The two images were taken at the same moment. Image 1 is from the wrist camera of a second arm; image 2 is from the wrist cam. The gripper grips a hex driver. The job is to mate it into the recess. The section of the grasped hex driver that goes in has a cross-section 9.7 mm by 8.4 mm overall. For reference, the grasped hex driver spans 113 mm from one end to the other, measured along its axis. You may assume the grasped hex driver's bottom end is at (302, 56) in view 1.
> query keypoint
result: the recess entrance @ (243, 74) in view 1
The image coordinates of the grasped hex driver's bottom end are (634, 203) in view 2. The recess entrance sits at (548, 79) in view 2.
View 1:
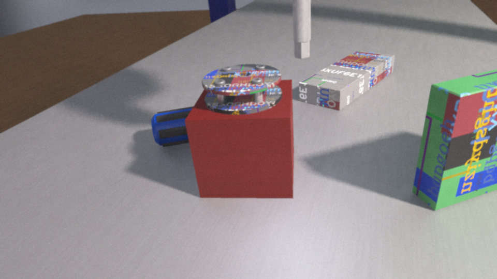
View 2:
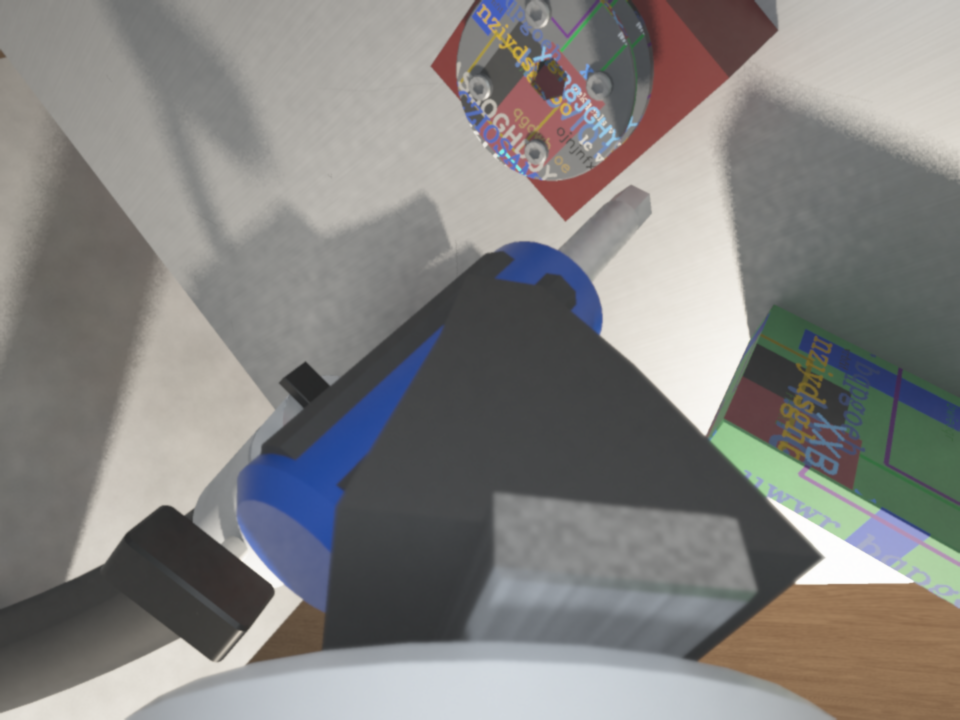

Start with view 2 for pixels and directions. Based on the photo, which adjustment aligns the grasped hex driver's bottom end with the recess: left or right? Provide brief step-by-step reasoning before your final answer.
Tip at (634, 203), recess at (548, 79)
Gap along the axis ≈ 8.8 mm
Pushed straight in, it lands at (647, 189)
Its miss has a component of 110.4 px right
Scale that way ≈ 3.93 px/mm
Offset = 110.4 / 3.93 = 28.1 mm
Answer: Left
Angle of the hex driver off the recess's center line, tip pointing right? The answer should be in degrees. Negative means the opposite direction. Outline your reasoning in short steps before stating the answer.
Tip at (634, 203)
50 mm back along its center line: (534, 308)
If it were straight, that would be at (539, 304)
The difference has a component of 5.2 px left
At about 5.07 px/mm, that's 5.2 / 5.07 = 1.0 mm
Its rear end leans asin(1.0 / 50) = 1° that way, so its tip points right
Answer: 1
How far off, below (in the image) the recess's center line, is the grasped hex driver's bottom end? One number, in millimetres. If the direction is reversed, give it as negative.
21.7
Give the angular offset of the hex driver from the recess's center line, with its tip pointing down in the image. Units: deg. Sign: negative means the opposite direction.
-2
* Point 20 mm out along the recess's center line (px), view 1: (239, 41)
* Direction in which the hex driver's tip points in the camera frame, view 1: [0.09, 0.85, 0.52]
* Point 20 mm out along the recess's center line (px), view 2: (508, 102)
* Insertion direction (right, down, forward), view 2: [0.51, -0.53, 0.68]
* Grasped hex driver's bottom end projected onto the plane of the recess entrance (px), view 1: (302, 71)
